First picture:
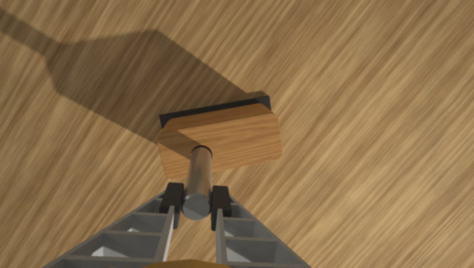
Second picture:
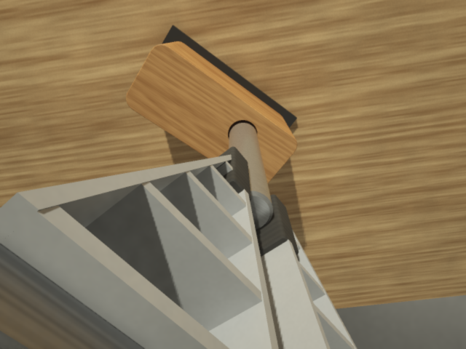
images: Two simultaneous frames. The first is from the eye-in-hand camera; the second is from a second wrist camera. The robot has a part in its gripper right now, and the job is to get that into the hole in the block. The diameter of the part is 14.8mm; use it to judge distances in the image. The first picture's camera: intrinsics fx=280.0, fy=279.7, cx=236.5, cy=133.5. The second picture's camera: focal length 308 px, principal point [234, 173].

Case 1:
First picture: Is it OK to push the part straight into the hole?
Yes. It's lined up and straight, so slide it straight in.
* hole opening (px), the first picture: [201, 155]
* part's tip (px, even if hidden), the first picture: [201, 156]
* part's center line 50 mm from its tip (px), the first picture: [198, 184]
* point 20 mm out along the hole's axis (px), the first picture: [200, 164]
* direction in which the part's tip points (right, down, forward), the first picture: [-0.09, -0.24, 0.97]
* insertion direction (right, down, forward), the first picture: [-0.09, -0.25, 0.96]
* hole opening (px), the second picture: [242, 134]
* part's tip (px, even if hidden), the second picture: [243, 135]
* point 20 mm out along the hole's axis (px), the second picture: [243, 146]
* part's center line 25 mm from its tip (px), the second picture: [244, 152]
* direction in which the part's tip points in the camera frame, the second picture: [0.00, -0.42, 0.91]
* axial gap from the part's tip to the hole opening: 2.0 mm
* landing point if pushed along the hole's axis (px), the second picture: [242, 134]
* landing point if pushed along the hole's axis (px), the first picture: [201, 155]
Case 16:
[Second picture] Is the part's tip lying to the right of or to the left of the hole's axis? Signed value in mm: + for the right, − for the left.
0.1
